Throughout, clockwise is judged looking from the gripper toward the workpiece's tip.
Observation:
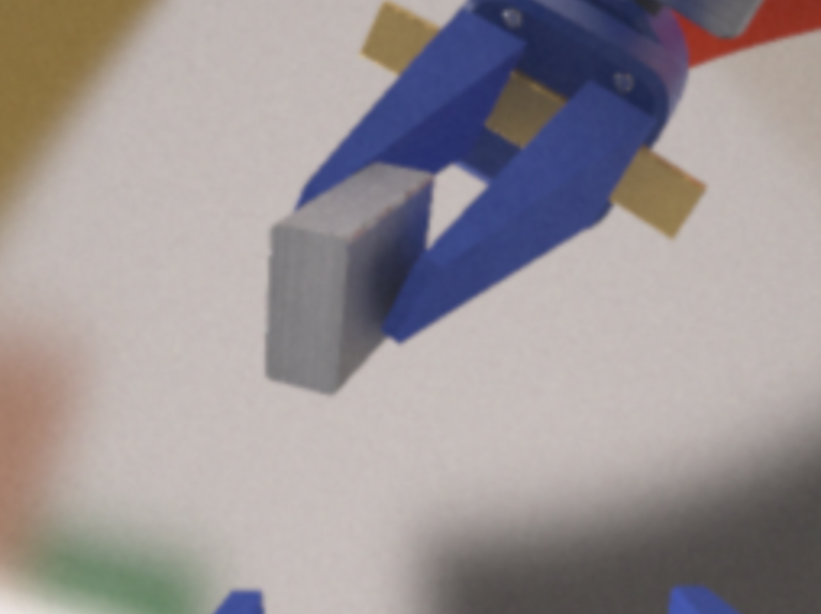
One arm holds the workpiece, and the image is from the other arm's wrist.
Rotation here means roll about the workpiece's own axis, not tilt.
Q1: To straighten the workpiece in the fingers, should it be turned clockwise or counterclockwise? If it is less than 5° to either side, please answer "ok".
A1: Counterclockwise
